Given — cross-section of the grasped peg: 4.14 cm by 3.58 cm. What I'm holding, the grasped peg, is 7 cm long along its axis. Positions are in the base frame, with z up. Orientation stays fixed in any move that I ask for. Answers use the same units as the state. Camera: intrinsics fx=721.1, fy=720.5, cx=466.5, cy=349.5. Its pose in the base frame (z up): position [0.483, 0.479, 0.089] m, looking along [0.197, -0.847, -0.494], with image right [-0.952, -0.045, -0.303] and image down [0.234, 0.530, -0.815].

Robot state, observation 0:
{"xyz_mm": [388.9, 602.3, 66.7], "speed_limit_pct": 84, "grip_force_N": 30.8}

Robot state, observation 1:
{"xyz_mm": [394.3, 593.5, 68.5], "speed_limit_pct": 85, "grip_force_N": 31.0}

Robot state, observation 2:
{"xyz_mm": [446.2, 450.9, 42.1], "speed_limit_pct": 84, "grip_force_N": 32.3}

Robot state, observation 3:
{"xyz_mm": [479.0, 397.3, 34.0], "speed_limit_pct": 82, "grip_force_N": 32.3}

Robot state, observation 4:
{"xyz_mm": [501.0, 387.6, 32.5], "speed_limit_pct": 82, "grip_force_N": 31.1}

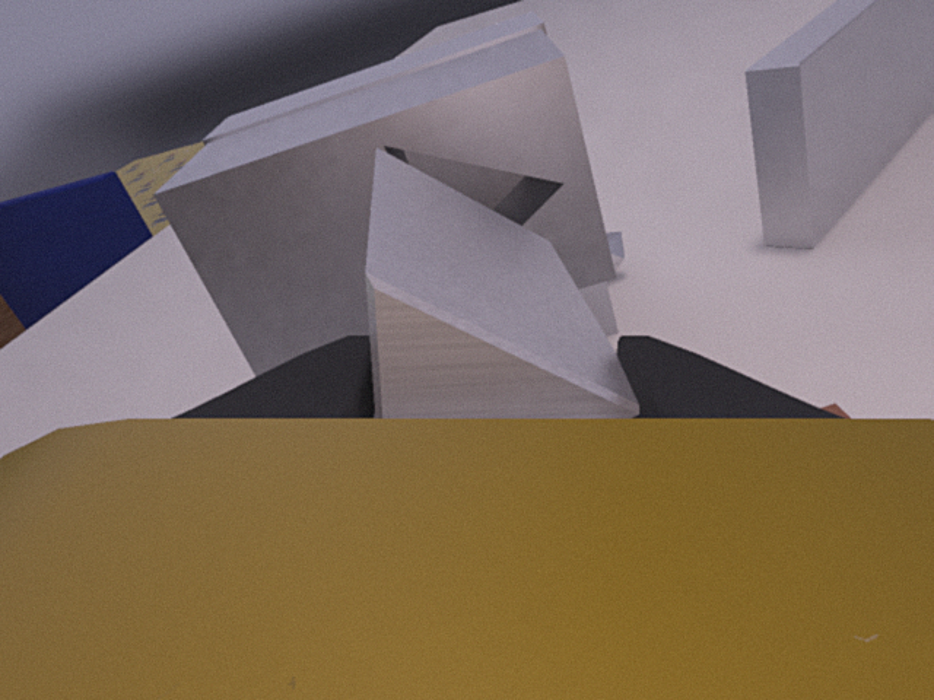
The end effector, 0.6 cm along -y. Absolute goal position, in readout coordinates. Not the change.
[501.0, 381.6, 32.5]
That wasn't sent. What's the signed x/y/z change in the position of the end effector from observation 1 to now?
[106.7, -205.9, -36.0]
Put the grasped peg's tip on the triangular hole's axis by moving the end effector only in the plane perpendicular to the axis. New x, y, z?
[495.5, 387.2, 30.3]
